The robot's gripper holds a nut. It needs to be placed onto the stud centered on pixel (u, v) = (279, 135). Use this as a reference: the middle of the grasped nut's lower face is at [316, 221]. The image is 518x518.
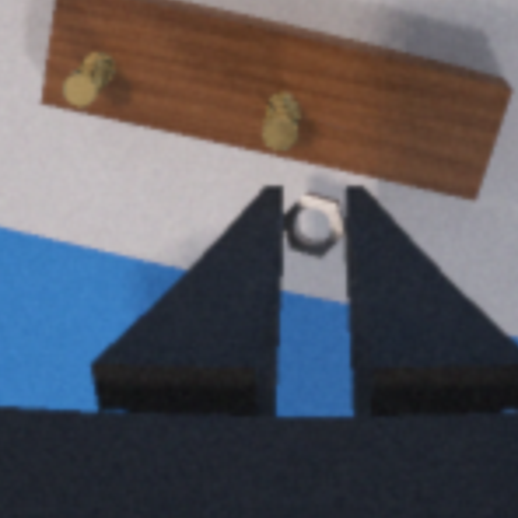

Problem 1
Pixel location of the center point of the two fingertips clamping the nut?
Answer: [314, 215]

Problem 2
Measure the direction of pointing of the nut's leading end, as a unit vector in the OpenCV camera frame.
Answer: [0.14, -0.11, 0.98]

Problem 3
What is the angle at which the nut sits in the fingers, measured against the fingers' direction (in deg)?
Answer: 19°

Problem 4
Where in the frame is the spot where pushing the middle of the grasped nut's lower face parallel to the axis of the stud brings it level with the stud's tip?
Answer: [316, 214]

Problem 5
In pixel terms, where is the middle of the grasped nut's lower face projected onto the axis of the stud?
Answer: [279, 141]

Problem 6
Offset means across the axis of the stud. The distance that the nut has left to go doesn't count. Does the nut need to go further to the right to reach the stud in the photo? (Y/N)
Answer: N

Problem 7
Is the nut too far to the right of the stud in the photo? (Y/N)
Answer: Y

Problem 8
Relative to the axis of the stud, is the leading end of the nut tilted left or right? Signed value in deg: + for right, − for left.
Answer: 9

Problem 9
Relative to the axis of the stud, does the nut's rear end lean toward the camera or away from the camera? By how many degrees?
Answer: Can't tell exactly from this view: somewhere between 31° toward and 2° toward. A closer look or another angle would help.

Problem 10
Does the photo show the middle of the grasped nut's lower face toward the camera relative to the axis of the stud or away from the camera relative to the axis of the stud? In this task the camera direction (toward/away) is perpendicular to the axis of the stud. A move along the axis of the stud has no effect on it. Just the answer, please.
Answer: Away

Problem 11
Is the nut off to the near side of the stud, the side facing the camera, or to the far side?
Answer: far
